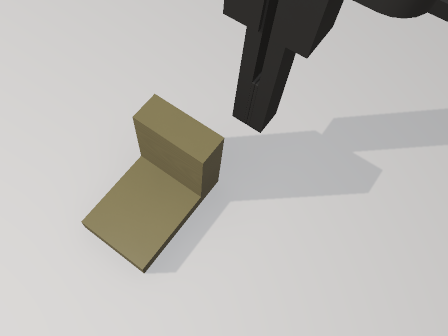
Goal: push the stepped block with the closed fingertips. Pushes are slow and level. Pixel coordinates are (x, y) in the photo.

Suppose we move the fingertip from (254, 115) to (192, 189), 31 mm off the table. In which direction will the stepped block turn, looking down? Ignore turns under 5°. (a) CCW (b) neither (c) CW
c
